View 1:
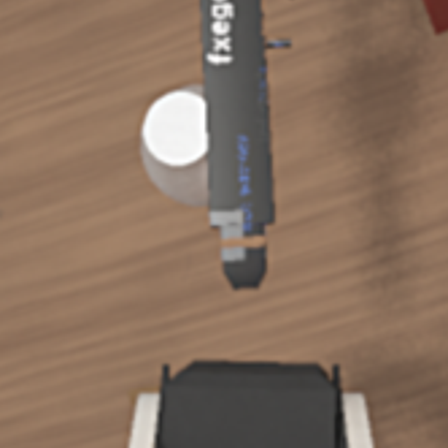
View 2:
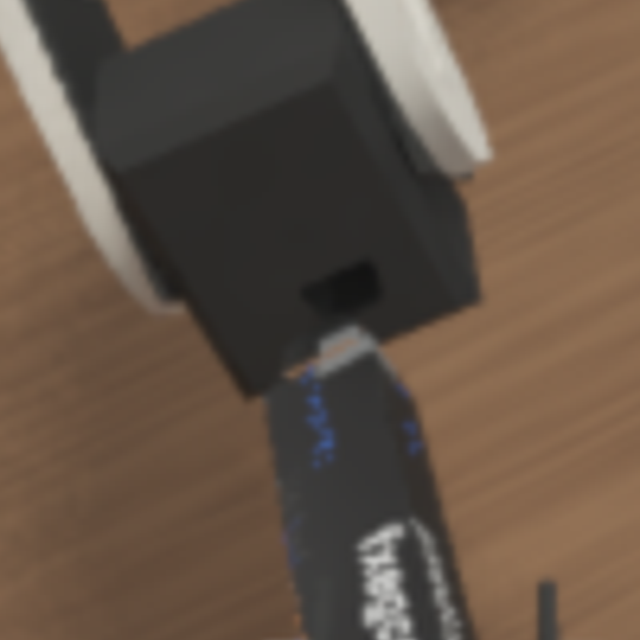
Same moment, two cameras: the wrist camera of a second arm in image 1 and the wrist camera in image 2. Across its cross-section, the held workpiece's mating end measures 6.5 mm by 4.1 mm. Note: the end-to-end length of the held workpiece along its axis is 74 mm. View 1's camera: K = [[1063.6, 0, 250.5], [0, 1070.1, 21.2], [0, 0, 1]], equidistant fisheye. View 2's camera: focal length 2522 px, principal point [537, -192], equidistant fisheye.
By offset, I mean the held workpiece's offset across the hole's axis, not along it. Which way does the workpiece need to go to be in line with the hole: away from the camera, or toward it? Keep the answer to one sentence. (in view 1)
It needs to go away from the camera.
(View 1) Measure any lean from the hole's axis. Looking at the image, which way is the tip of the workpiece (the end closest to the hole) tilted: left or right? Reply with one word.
right
